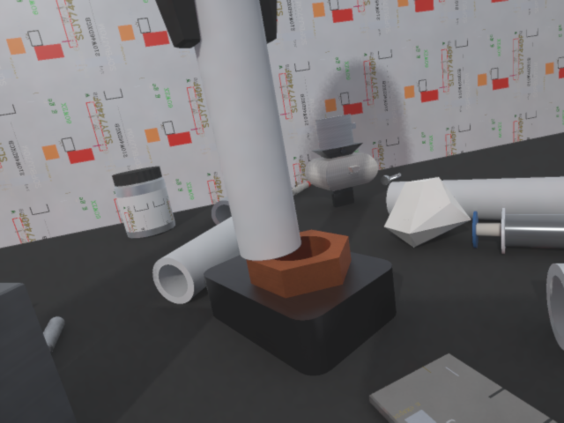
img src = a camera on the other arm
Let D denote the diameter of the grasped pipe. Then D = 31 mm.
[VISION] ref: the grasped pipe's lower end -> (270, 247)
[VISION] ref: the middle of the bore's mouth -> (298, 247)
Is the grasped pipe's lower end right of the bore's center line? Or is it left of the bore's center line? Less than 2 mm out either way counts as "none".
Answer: Left

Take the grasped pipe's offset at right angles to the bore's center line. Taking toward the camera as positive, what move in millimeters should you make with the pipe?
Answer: 6.0 mm

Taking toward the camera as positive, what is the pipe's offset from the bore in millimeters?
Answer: -6.0 mm
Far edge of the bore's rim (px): (295, 237)
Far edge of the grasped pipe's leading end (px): (269, 237)
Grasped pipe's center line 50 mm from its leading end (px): (250, 148)
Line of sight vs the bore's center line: 70°
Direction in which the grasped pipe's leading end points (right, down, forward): [0.18, 0.95, 0.25]

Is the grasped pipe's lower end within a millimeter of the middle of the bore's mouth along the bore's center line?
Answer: Yes
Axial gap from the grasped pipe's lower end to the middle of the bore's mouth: 0.0004 m
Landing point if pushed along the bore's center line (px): (270, 248)
